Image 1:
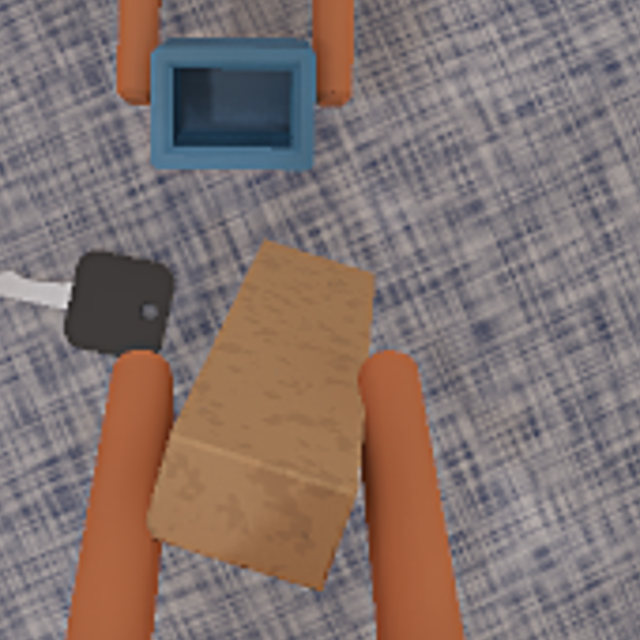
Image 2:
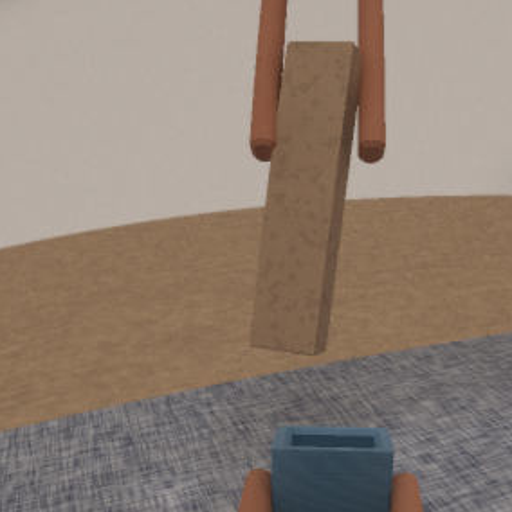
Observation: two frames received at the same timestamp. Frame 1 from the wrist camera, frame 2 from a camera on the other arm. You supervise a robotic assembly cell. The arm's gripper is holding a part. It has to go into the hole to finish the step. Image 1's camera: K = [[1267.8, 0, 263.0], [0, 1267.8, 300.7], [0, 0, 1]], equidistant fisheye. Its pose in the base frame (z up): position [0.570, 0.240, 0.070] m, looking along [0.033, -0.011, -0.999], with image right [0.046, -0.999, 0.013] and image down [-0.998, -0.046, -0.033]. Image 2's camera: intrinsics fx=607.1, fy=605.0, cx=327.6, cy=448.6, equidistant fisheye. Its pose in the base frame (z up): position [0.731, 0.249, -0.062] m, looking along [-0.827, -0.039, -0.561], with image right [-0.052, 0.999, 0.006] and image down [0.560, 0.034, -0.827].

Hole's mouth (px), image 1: [232, 109]
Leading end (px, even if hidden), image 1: [309, 289]
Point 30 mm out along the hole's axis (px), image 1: [227, 132]
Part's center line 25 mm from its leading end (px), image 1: [297, 333]
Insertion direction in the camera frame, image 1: [0.00, -0.26, 0.96]
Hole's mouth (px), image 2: [332, 437]
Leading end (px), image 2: [288, 349]
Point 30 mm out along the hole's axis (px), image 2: [335, 312]
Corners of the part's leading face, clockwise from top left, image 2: [251, 346], [266, 342], [323, 352], [312, 355]
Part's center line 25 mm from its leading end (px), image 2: [298, 259]
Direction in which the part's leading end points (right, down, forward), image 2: [-0.12, 0.95, 0.29]
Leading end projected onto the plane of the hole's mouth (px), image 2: [287, 410]
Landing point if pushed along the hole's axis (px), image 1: [306, 263]

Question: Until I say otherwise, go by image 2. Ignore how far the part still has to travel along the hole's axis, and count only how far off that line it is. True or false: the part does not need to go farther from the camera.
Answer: True

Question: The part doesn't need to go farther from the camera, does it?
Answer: No, it doesn't.

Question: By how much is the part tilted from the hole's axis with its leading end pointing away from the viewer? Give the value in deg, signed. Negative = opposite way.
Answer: 0.3

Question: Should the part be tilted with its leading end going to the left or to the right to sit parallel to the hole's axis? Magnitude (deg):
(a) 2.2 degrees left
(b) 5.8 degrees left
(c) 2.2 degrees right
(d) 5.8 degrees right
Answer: d

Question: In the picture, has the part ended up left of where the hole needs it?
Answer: Yes

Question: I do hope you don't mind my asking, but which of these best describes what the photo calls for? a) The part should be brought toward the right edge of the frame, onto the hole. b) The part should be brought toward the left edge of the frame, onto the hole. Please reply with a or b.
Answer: a

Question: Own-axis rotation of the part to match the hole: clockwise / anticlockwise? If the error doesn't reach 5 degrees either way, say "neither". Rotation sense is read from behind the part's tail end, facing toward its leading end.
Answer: Anticlockwise

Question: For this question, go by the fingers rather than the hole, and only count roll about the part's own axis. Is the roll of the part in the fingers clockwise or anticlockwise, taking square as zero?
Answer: Clockwise
